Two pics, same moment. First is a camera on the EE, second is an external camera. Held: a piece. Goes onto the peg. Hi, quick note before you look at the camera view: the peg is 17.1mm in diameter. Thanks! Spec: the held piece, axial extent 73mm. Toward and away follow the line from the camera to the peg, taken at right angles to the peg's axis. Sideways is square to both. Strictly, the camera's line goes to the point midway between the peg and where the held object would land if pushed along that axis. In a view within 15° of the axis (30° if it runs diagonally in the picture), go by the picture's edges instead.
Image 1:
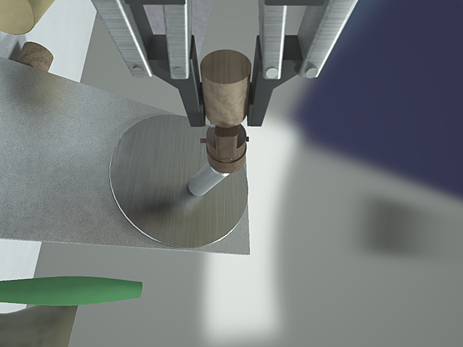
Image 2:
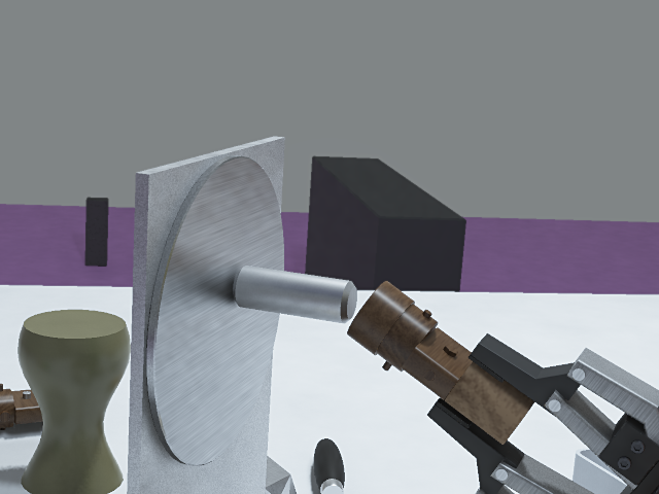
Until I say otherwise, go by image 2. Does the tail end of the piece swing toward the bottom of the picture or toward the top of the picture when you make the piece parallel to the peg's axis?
Up

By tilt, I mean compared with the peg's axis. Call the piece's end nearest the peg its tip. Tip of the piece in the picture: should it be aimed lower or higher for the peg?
lower

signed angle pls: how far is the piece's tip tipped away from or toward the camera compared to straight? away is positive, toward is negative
-7°

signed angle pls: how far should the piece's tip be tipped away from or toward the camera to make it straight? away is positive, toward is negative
+7°

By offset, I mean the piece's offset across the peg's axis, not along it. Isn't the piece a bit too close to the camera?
Yes

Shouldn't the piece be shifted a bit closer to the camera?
No
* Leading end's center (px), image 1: (226, 157)
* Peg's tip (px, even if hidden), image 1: (222, 163)
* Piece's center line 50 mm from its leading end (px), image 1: (226, 104)
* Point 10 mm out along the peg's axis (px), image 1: (229, 157)
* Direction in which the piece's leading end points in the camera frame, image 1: [-0.01, 0.47, 0.89]
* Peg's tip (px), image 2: (352, 303)
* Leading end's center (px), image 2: (366, 307)
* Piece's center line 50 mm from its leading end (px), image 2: (471, 385)
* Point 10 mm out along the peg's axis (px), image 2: (376, 306)
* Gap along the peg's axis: 6.7 mm
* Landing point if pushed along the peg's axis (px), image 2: (350, 305)
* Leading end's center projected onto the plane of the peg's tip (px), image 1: (222, 161)
